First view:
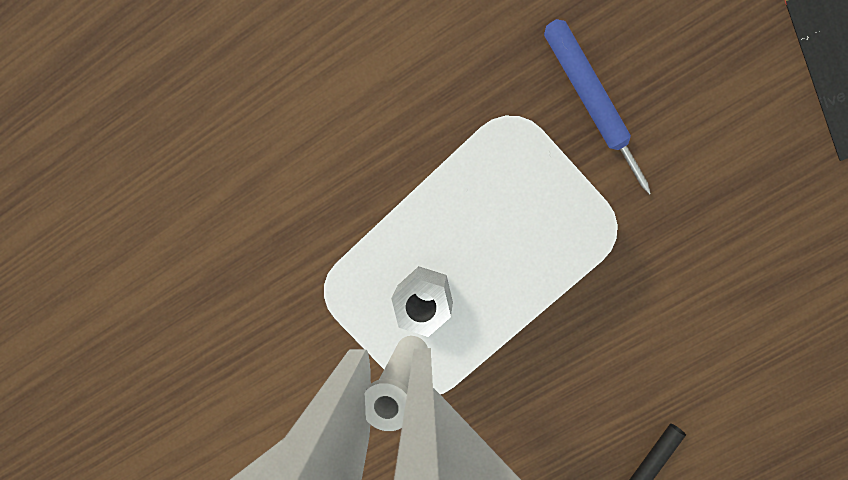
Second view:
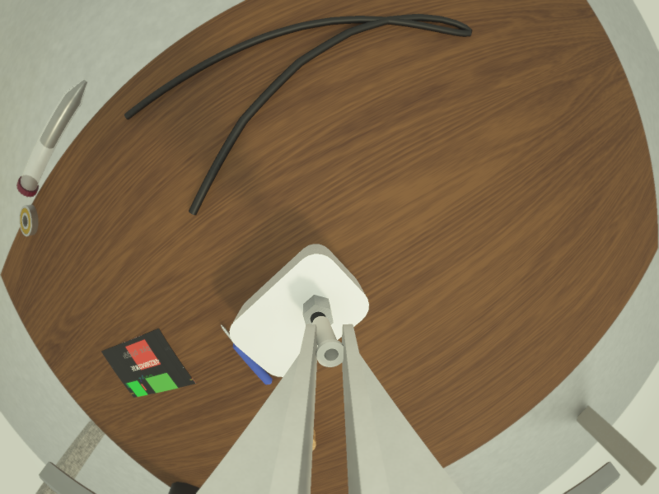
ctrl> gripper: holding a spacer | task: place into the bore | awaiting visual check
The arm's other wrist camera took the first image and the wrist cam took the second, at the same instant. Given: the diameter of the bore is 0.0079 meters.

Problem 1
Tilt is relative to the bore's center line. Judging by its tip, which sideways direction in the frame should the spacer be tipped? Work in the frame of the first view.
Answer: Left
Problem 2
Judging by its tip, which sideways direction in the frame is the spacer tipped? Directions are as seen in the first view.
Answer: Right
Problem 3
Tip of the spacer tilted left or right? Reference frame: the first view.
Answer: Right
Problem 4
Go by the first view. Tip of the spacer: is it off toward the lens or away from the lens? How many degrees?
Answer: Toward the lens, 5°
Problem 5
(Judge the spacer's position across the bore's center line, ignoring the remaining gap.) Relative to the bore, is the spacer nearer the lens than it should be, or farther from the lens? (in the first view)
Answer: Farther
